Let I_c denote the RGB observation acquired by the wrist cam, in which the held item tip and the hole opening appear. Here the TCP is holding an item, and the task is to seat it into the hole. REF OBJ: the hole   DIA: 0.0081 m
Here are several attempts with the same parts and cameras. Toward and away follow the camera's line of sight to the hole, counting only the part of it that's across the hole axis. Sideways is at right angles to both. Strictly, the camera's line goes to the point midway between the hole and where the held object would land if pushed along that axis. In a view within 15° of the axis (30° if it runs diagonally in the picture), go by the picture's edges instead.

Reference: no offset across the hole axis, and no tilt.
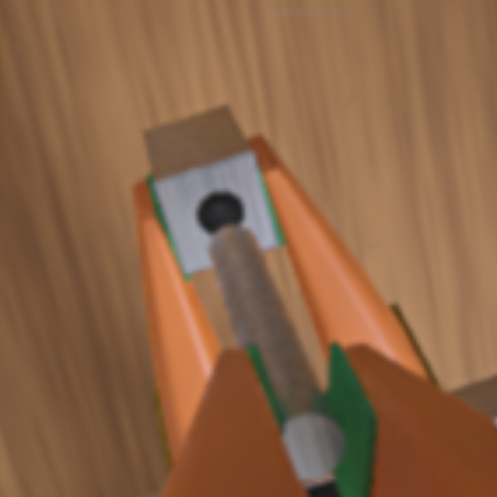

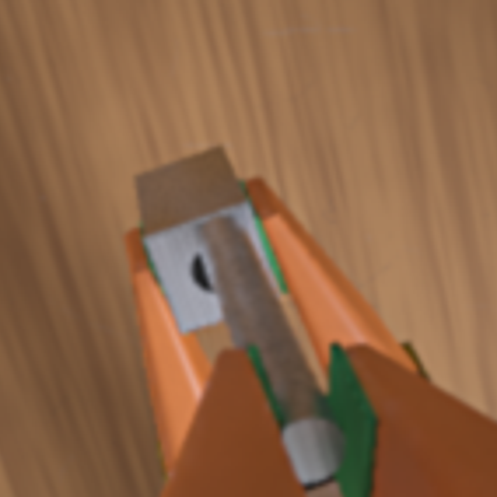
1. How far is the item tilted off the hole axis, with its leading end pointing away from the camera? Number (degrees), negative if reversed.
-3
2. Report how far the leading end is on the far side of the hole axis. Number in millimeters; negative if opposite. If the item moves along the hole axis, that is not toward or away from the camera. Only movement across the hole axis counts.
-5.1
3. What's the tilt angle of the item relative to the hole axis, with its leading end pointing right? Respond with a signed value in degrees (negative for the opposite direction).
-1
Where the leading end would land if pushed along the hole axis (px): (221, 234)
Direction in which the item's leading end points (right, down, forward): [-0.05, -0.43, 0.90]
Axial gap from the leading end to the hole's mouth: 1.9 mm

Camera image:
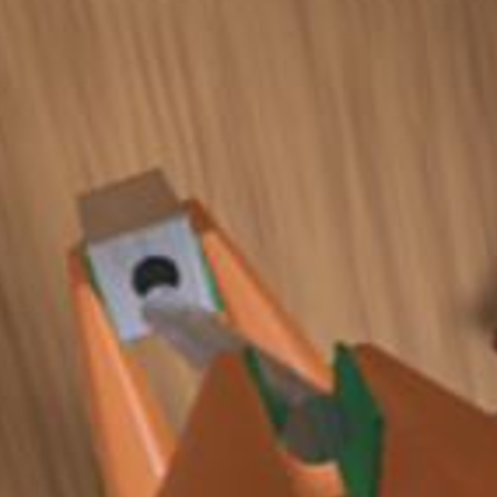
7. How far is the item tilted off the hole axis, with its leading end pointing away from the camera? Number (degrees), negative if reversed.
5
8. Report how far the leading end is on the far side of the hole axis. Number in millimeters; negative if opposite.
1.6
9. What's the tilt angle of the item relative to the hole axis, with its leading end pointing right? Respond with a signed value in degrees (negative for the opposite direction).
-11
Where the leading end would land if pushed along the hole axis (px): (156, 289)
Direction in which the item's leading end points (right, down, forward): [-0.21, -0.20, 0.96]
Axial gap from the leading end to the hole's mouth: 9.7 mm

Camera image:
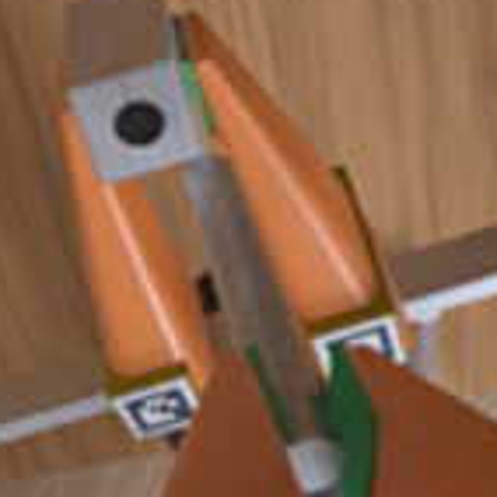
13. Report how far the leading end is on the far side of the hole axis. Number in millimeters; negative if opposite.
4.9
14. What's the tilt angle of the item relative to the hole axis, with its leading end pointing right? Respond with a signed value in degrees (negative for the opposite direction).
-4
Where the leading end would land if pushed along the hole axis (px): (204, 141)
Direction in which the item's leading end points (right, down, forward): [-0.09, -0.61, 0.79]
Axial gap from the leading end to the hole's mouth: 10.3 mm

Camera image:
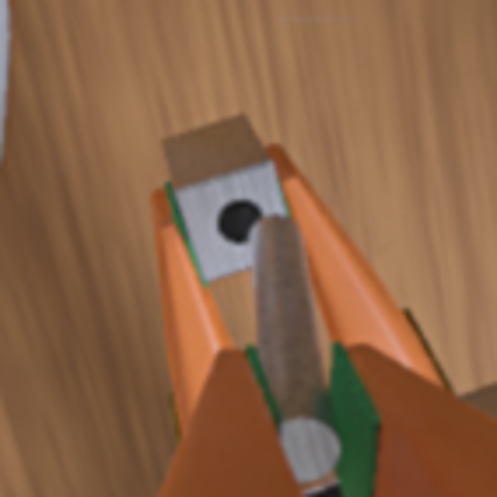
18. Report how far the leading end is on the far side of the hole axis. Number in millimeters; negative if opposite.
-2.7
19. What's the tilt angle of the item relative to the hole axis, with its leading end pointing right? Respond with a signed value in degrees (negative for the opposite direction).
7
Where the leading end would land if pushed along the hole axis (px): (256, 197)
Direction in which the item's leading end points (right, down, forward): [0.10, -0.43, 0.90]
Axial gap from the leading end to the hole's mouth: 19.3 mm

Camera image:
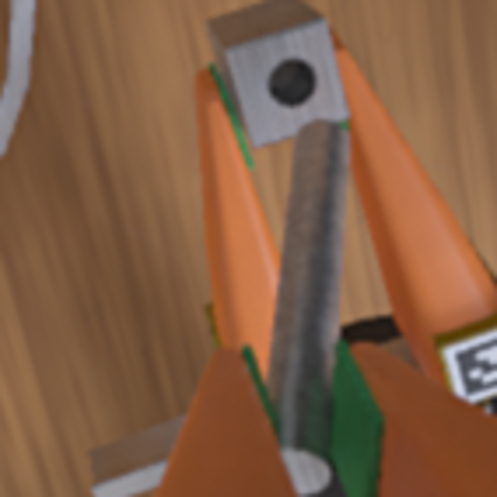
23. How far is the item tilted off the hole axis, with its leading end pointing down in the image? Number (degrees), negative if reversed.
-23
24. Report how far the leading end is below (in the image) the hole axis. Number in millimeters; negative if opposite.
2.6
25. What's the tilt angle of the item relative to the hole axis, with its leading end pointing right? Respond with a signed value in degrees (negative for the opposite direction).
12
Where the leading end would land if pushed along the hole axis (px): (287, 98)
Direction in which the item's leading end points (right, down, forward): [0.20, -0.70, 0.69]
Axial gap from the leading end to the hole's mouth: 27.9 mm
